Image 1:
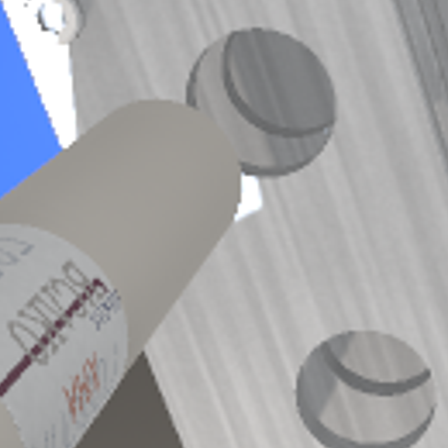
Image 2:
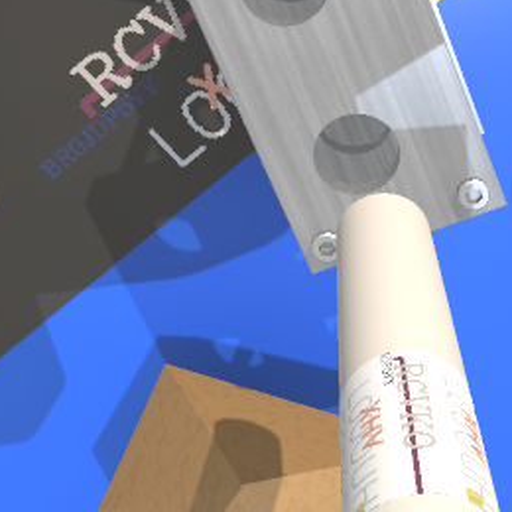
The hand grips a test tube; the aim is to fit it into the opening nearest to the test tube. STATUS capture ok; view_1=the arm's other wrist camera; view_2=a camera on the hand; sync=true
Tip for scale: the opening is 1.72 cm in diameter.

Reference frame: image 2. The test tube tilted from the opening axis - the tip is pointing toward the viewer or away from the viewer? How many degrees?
0°
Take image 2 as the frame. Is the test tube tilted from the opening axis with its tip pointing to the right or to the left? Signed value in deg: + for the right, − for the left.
0
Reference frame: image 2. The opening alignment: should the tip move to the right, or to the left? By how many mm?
left, 3.3 mm
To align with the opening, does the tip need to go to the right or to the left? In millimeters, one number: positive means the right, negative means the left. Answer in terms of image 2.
-3.3
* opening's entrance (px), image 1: [260, 104]
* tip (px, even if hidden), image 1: [164, 176]
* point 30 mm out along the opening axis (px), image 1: [205, 170]
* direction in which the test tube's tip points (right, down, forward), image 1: [0.04, -0.36, 0.93]
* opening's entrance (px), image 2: [356, 154]
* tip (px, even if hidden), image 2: [382, 233]
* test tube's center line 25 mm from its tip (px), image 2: [394, 324]
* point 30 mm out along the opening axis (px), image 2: [361, 227]
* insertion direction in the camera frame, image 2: [0.00, -0.27, 0.96]
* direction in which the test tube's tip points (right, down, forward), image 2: [-0.01, -0.26, 0.96]
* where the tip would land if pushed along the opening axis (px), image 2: [373, 153]
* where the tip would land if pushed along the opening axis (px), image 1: [231, 104]
